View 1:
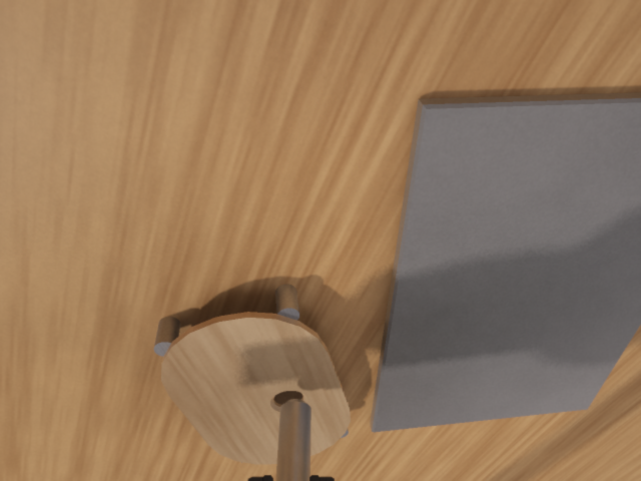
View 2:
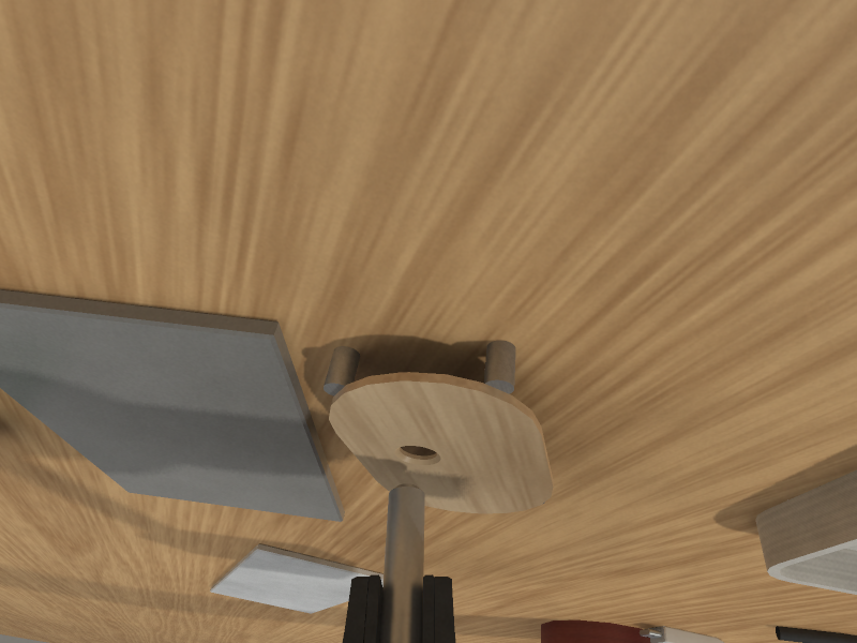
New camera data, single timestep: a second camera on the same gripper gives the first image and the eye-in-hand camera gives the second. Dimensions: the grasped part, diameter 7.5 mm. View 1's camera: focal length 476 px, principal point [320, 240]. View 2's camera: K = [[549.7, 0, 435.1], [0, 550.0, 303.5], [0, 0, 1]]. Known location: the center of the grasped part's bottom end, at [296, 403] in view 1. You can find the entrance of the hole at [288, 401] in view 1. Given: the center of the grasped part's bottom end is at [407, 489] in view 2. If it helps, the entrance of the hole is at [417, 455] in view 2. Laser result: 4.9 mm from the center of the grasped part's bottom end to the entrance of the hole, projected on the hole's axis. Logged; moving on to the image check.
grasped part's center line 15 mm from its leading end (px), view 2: [404, 564]
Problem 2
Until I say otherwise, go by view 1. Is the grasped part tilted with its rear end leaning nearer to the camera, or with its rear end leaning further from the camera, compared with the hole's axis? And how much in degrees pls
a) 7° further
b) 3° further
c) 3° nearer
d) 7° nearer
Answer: a
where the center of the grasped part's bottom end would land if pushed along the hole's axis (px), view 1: [294, 386]
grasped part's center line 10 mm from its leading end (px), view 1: [294, 445]
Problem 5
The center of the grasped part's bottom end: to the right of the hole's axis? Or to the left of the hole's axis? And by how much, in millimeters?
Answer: 1.7 mm right
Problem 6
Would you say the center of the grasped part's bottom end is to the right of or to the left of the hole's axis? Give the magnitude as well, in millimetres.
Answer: 1.7 mm right
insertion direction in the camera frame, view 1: [-0.13, -0.61, 0.79]
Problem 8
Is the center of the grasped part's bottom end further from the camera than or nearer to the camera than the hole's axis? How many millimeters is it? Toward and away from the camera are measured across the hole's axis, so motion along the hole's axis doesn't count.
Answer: 6.2 mm nearer
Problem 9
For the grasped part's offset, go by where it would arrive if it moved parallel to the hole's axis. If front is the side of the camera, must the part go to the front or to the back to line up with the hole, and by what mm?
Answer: To the back, 6.2 mm.
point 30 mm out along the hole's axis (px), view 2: [392, 623]
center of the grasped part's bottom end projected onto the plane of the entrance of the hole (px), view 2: [410, 466]
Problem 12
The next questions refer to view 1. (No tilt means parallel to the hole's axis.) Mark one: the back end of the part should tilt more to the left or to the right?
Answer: right
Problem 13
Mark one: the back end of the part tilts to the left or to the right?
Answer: left
